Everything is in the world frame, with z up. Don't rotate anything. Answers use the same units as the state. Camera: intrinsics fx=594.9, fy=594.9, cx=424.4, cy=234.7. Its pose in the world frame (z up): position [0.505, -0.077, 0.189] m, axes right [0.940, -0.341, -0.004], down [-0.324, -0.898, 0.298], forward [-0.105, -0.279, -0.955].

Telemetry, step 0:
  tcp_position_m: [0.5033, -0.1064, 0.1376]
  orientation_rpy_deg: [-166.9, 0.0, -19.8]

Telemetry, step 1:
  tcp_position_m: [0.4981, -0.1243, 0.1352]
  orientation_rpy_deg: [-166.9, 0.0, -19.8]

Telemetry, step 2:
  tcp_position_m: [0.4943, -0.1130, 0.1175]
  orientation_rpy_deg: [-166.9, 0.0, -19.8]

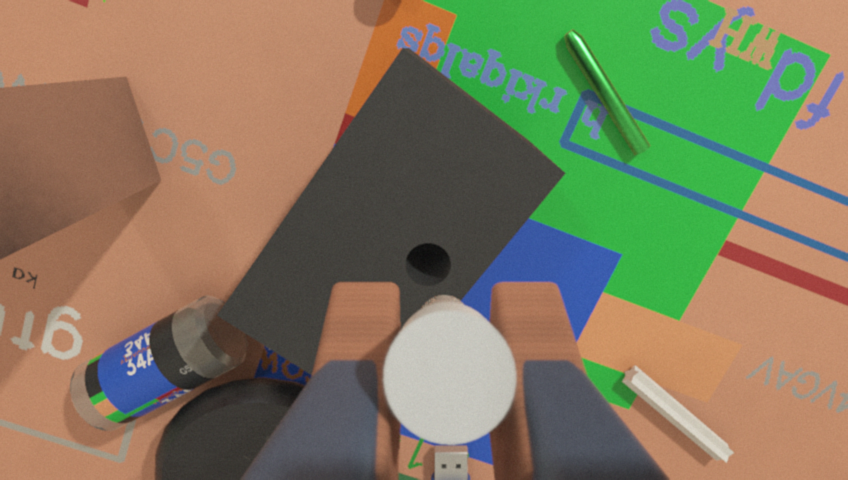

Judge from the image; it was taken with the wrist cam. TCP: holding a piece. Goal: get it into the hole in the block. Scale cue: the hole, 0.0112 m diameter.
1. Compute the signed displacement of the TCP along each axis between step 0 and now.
[-0.0090, -0.0066, -0.0201]
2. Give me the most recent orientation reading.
[-166.9, 0.0, -19.8]
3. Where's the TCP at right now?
[0.4943, -0.1130, 0.1175]
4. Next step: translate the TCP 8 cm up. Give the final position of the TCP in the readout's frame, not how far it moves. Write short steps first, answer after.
Now at [0.4943, -0.1130, 0.1175]
Move by [0.0000, 0.0000, 0.0800]
x: 0.4943 + 0.0000 = 0.4943
y: -0.1130 + 0.0000 = -0.1130
z: 0.1175 + 0.0800 = 0.1975
Answer: [0.4943, -0.1130, 0.1975]
